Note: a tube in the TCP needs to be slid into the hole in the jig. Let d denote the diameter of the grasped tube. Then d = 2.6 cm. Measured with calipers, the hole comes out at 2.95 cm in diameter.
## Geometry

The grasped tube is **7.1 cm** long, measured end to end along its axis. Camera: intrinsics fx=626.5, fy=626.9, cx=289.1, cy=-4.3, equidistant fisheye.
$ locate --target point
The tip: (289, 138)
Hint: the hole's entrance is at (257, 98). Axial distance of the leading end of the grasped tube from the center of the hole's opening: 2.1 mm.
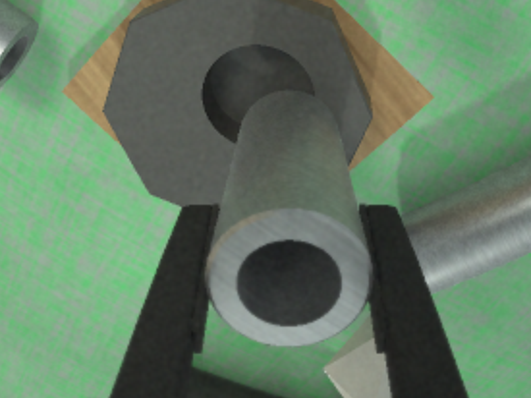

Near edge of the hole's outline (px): (268, 46)
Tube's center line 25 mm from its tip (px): (289, 174)
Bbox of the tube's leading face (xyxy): [239, 90, 339, 183]
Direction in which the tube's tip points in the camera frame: [0.00, -0.10, 0.99]
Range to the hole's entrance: 16.2 cm
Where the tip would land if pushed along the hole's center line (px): (289, 134)
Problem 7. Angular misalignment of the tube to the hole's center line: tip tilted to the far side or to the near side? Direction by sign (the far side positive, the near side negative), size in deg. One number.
9
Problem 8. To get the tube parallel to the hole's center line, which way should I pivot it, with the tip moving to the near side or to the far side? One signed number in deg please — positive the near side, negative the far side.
9
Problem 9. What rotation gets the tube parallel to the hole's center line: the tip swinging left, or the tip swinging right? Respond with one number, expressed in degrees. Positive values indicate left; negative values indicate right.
-2
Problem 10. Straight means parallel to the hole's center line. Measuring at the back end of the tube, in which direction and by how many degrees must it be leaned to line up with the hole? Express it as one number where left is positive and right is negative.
+2°
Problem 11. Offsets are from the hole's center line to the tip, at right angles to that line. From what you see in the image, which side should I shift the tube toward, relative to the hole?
The left
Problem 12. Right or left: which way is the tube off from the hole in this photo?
It's off to the right.
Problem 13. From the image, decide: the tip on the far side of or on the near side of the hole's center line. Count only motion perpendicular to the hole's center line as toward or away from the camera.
Far side
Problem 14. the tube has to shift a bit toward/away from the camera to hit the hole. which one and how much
toward, 8.1 mm
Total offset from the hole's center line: 12.9 mm
